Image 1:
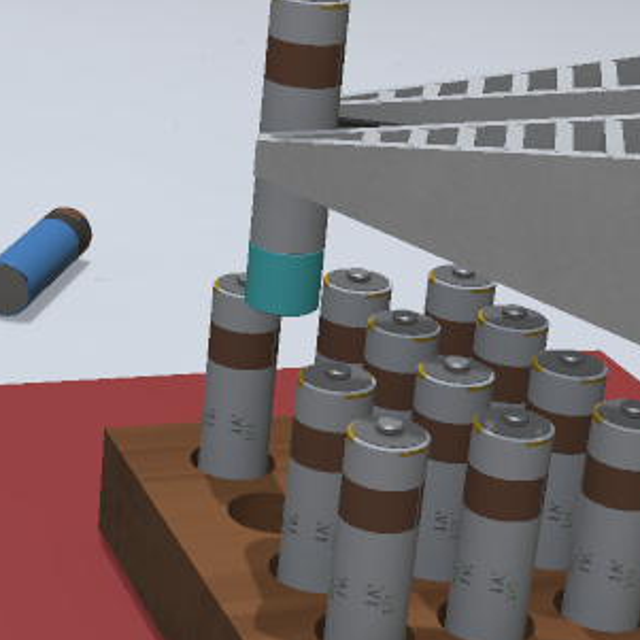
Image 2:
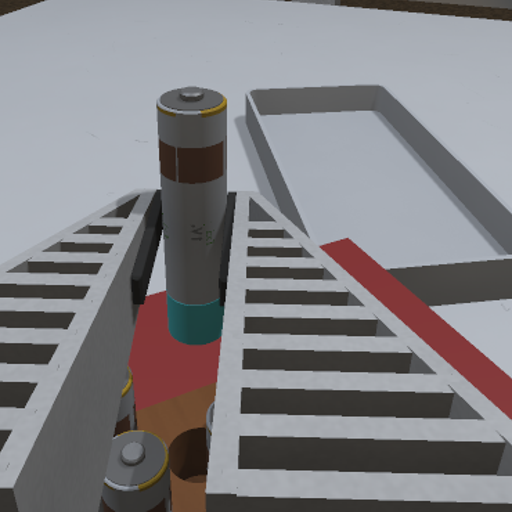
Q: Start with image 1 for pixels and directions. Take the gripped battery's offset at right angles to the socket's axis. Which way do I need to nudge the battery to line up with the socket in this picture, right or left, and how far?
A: Right, 1.6 mm
